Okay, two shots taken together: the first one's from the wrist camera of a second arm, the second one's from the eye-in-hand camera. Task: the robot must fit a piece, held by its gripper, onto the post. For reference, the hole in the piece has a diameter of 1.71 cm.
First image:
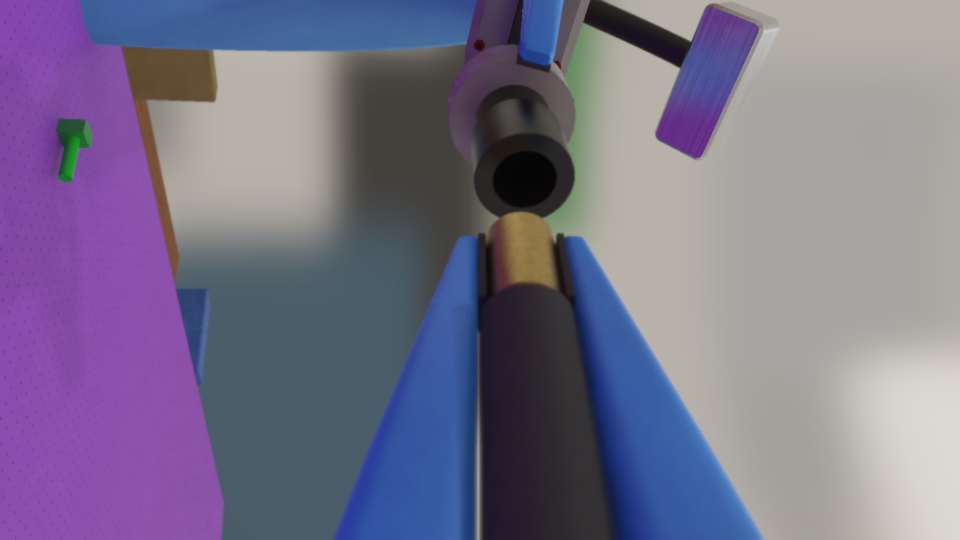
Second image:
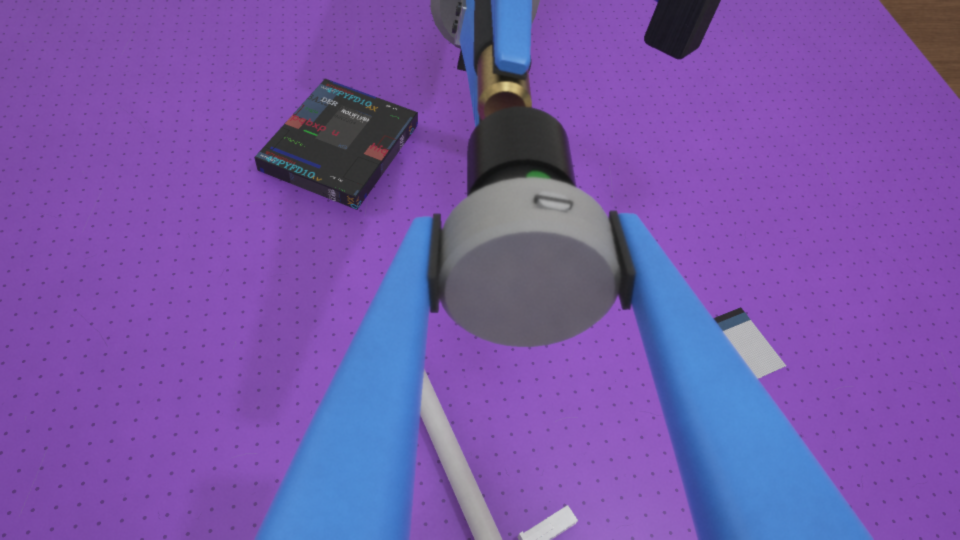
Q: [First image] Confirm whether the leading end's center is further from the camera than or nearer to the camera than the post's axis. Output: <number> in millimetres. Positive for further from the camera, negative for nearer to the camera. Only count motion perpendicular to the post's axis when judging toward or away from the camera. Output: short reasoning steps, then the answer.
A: The first image: leading end at (524, 180), post at (519, 237)
The second image: leading end at (518, 150), post at (504, 110)
Let g be the gap along the axis, d the offset away from the first image's camera, and s the offset to the right in the first image
s ≈ 2.8 mm
In the first image it looks 14.9 mm out along the axis: 0.54 g - 0.84 d + 0.01 s = 14.9
In the second image it looks 2.9 mm across the axis (right is positive): -0.91 d + 0.41 s = 2.9
Solving: g = 24.5 mm, d = -1.9 mm
So: -1.9
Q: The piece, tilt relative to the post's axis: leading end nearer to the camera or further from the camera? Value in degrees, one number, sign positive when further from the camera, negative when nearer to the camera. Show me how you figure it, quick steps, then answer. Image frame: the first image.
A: Leading end at (524, 180)
50 mm back along its center line: (509, 104)
If it were straight, that would be at (516, 107)
The difference has a component of 3.5 px nearer to the camera
At about 2.95 px/mm, that's 3.5 / 2.95 = 1.2 mm
Its back end leans asin(1.2 / 50) = 1° that way, so its leading end points further from the camera
So: 1
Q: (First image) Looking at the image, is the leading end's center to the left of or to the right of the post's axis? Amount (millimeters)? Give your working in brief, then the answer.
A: Leading end at (524, 180), post at (519, 237)
Gap along the axis ≈ 24.4 mm
Pushed straight on, it lands at (530, 229)
Its miss has a component of 11.8 px to the right
Scale that way ≈ 4.26 px/mm
Offset = 11.8 / 4.26 = 2.8 mm
So: Right, 2.8 mm
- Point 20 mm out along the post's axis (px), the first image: (515, 195)
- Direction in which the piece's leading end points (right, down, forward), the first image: [0.05, 0.59, -0.80]
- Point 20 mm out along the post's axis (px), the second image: (506, 147)
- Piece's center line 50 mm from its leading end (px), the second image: (529, 289)
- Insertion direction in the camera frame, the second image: [0.00, -0.67, 0.74]
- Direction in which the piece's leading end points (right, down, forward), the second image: [-0.01, -0.71, 0.70]
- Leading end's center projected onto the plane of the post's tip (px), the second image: (514, 104)
